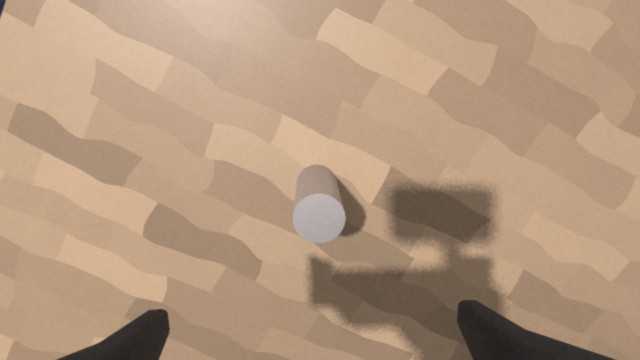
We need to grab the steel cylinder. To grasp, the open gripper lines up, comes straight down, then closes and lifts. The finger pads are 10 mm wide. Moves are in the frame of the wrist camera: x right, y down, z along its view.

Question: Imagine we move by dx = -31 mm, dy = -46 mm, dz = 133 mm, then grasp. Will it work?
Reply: No.

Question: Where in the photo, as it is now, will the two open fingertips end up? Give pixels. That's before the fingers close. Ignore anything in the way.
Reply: [196, 183] and [343, 179]

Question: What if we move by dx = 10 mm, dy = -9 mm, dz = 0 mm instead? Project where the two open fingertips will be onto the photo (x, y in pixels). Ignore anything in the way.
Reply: [198, 295] and [486, 286]

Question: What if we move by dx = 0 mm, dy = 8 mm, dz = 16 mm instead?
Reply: [185, 326] and [444, 318]

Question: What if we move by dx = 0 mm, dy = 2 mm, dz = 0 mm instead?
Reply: [168, 328] and [457, 319]

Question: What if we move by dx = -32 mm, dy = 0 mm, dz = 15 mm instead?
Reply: [97, 307] and [359, 299]

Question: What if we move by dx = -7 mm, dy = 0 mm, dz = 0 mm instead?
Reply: [148, 321] and [437, 312]

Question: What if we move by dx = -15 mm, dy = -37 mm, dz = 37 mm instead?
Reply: [166, 204] and [393, 199]

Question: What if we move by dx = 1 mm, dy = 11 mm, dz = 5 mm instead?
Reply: [177, 347] and [456, 338]
